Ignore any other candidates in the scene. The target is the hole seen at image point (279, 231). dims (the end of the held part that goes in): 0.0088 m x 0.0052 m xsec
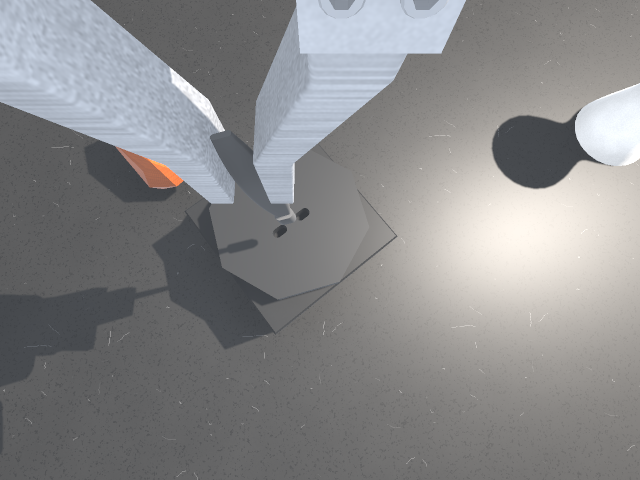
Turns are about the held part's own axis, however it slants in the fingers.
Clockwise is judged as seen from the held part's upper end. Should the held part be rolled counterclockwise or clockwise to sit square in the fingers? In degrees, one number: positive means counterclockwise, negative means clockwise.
-13

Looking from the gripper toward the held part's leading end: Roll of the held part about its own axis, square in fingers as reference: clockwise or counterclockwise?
counterclockwise

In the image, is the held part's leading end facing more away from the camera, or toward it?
away

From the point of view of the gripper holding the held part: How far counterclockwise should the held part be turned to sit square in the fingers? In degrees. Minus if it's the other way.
-13
